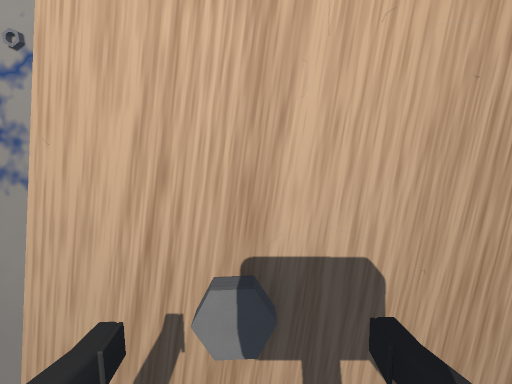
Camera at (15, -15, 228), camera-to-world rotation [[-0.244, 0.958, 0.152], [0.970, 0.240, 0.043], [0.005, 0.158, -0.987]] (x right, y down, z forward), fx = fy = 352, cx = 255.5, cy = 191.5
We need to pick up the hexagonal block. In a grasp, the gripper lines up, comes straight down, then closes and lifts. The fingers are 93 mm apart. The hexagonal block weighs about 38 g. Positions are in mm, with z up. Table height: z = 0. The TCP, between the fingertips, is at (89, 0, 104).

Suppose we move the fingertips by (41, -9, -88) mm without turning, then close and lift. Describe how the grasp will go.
It's held firmly, and lifts cleanly.

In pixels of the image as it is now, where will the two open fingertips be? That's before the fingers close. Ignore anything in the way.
(149, 314) and (293, 312)

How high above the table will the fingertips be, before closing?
16 mm

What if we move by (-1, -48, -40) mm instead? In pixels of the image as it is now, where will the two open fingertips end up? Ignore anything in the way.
(58, 267) and (249, 264)
